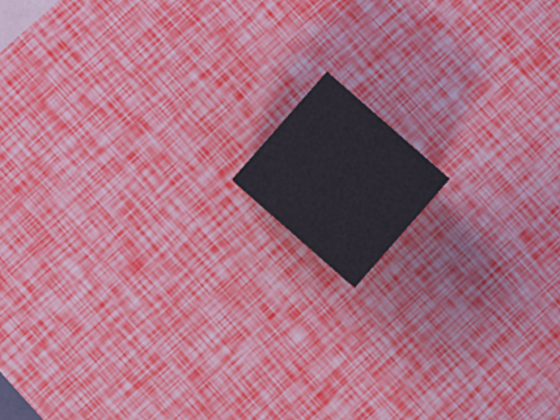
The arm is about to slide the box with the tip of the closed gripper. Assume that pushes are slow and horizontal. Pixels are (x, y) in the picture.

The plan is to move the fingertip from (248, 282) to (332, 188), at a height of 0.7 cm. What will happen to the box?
It slides along with almost no turn.
